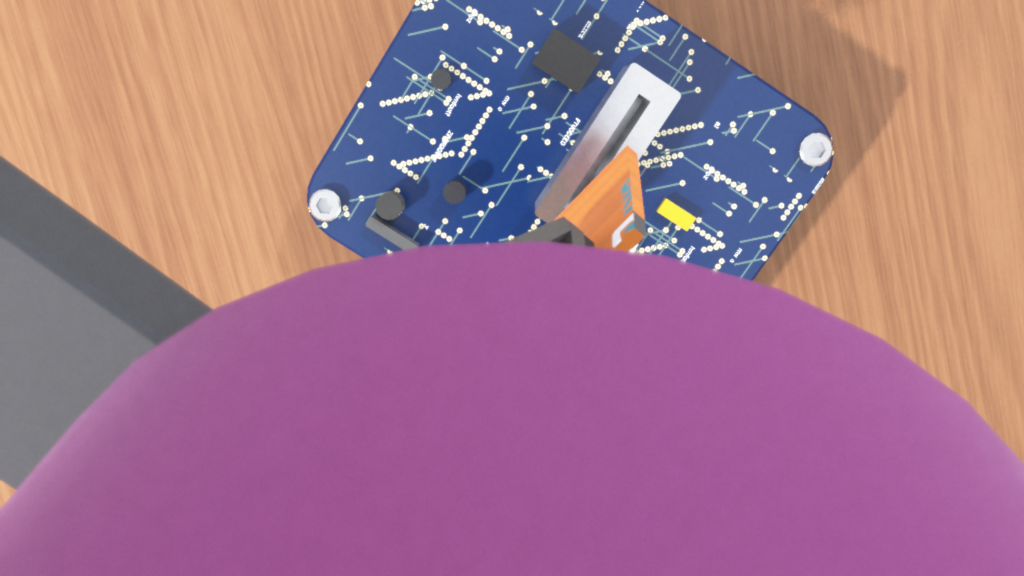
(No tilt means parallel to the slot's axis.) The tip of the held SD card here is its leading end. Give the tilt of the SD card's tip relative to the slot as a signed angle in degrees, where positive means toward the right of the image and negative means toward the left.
+4°

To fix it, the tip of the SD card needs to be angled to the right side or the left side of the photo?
It needs to be angled to the left side.

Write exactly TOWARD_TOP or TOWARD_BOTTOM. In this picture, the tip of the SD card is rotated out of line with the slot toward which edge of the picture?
TOWARD_TOP

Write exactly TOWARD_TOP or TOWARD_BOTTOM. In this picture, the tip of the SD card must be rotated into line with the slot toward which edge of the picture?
TOWARD_BOTTOM

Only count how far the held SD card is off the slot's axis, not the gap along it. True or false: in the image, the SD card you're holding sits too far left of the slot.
True

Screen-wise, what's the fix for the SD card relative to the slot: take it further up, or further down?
Take it further up on the screen.

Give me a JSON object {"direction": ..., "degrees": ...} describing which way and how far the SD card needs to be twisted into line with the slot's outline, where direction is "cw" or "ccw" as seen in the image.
{"direction": "ccw", "degrees": 9}

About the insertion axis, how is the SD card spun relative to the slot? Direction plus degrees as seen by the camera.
CW 9°

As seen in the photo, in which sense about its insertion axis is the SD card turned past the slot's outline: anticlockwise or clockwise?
clockwise
